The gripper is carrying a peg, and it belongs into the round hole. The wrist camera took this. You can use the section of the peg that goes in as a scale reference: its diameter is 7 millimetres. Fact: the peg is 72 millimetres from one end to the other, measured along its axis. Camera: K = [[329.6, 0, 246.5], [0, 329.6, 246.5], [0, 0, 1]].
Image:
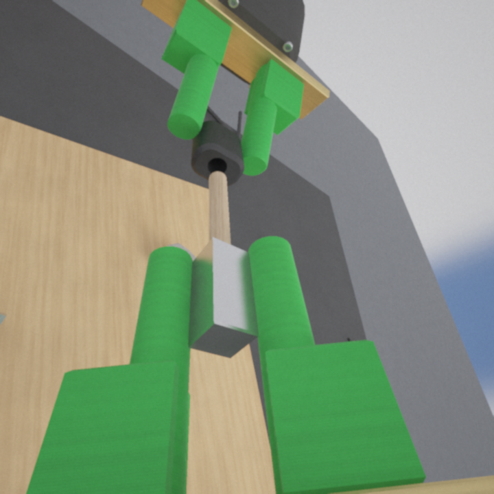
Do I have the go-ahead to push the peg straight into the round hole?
Yes. It's lined up and straight, so slide it straight in.
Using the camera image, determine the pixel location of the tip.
(217, 179)
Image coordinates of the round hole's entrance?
(217, 166)
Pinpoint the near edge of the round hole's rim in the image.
(217, 157)
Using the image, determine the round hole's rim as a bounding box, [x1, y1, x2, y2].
[207, 157, 227, 175]
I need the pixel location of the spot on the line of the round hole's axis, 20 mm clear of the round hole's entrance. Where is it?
(218, 194)
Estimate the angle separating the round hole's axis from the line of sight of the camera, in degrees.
31 deg
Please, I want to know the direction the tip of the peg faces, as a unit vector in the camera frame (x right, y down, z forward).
[-0.08, -0.70, 0.71]
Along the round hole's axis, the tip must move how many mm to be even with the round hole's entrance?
9.6 mm
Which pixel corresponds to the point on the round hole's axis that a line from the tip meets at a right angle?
(217, 179)
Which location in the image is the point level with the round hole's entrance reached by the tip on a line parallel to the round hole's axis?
(217, 166)
